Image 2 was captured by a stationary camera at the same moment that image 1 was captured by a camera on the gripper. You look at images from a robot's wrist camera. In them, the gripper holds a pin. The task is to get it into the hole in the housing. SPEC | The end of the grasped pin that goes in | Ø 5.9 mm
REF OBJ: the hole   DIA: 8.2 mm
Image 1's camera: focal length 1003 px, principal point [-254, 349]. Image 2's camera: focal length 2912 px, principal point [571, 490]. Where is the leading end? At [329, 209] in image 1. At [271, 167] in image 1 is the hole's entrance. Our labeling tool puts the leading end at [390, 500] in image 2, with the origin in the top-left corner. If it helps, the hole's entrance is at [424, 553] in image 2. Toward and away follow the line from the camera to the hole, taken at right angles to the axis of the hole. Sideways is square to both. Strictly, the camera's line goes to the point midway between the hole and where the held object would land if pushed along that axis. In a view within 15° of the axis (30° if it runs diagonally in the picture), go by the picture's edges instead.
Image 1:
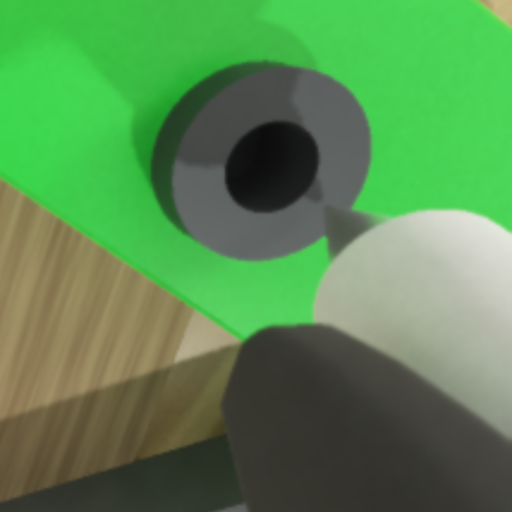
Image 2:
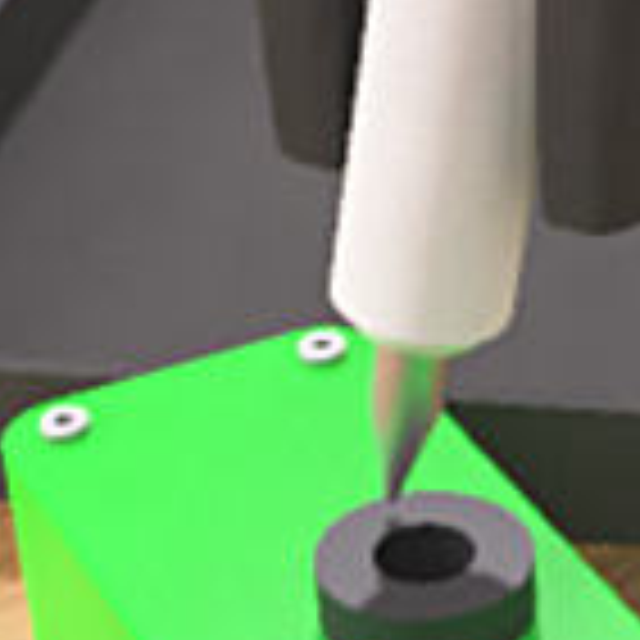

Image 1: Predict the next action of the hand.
Tilt the pin's rear end 10° toward the top of the picture and 5° to the far side, pivoting on its leading end. Shift the pin 1.3 mm toward the top of the picture and 6.0 mm to the near side. Then push it straight in.
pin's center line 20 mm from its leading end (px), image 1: [429, 311]
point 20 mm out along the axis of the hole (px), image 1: [409, 223]
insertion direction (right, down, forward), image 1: [0.01, -0.36, 0.93]
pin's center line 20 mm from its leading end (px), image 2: [425, 276]
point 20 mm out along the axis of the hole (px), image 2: [409, 330]
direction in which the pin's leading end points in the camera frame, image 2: [-0.16, 0.84, 0.52]
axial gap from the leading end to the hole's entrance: 1.2 mm
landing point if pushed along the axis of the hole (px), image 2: [391, 513]
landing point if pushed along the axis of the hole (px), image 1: [322, 206]
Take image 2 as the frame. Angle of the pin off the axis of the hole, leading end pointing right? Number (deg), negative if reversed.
-11
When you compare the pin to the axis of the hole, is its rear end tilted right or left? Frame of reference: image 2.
right
